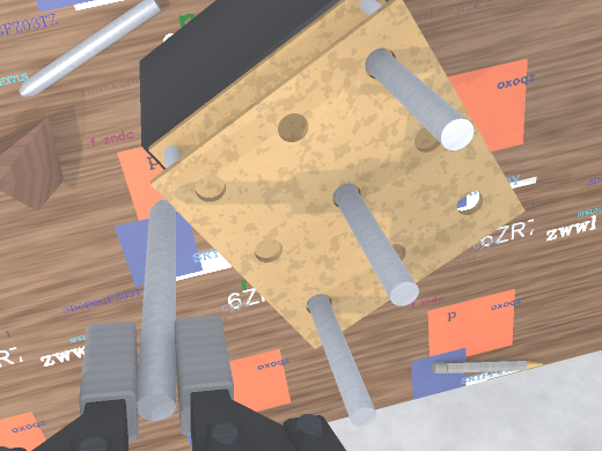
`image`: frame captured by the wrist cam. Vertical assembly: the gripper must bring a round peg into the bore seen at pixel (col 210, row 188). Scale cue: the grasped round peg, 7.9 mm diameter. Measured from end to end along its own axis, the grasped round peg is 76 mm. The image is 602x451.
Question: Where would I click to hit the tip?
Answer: [163, 205]
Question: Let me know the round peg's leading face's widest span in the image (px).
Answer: 14 px
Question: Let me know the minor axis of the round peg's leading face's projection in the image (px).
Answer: 11 px
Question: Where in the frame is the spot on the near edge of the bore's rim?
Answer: [208, 175]
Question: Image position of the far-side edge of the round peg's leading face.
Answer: [164, 210]
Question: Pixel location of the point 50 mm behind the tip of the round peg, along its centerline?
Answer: [159, 318]
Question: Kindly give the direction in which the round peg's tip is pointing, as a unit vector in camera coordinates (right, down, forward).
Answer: [-0.11, -0.50, 0.86]
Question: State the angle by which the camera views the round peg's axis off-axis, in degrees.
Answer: 32°
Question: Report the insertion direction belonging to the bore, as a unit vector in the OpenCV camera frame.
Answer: [-0.17, -0.48, 0.86]
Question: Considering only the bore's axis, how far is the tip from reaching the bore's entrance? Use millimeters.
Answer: 6.6 mm
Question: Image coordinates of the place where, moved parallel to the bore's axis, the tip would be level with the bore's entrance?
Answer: [162, 194]
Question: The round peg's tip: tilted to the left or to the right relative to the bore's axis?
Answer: right
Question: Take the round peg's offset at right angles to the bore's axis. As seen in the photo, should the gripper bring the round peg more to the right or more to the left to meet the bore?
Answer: It should bring it more to the right.
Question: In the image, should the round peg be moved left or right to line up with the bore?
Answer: Right
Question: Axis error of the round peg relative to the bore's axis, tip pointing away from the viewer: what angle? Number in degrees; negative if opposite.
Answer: -1
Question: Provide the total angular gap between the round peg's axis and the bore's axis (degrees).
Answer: 4°
